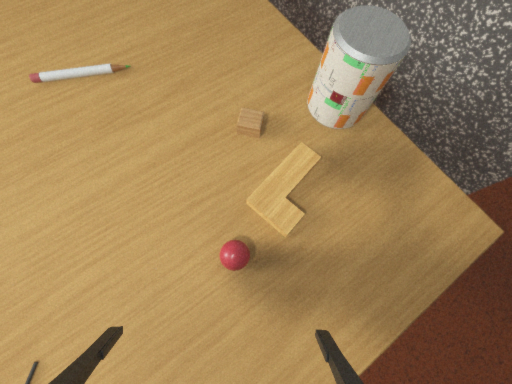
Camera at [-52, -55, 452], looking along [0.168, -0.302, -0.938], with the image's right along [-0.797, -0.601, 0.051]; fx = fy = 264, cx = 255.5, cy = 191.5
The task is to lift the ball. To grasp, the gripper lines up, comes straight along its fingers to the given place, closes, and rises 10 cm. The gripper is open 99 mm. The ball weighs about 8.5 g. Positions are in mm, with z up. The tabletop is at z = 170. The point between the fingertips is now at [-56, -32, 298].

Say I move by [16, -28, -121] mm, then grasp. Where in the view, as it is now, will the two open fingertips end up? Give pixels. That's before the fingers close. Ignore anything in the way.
[185, 274] and [285, 277]

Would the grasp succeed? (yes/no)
no

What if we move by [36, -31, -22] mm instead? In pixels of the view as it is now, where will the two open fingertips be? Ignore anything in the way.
[134, 244] and [286, 248]

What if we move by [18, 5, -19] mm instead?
[108, 312] and [277, 315]

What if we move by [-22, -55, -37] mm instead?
[229, 271] and [369, 275]

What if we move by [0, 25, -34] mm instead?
[116, 357] and [279, 359]

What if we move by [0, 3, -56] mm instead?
[153, 321] and [292, 323]

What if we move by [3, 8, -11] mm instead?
[117, 335] and [297, 338]
